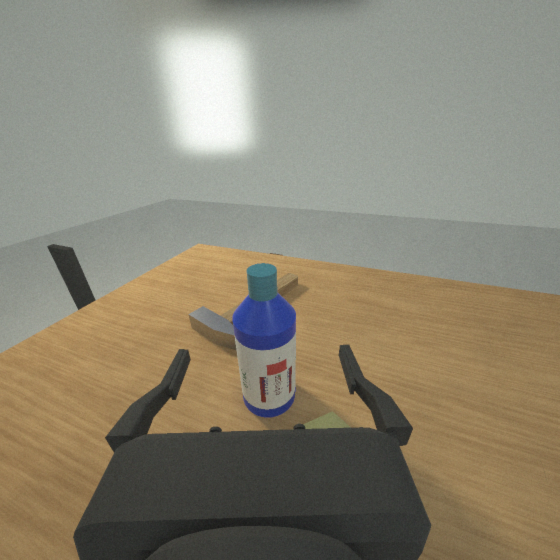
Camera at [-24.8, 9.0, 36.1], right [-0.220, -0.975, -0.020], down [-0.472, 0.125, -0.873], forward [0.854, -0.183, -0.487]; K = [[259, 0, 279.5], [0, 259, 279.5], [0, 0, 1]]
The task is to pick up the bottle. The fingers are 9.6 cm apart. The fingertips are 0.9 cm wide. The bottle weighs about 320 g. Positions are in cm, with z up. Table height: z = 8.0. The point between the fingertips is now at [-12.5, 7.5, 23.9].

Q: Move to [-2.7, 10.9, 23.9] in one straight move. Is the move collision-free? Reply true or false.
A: false

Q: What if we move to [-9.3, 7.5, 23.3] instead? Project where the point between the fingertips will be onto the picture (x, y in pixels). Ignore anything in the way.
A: [257, 328]

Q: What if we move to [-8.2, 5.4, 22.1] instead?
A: [281, 327]

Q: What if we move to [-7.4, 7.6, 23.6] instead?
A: [252, 311]

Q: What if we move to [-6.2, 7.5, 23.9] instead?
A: [251, 299]
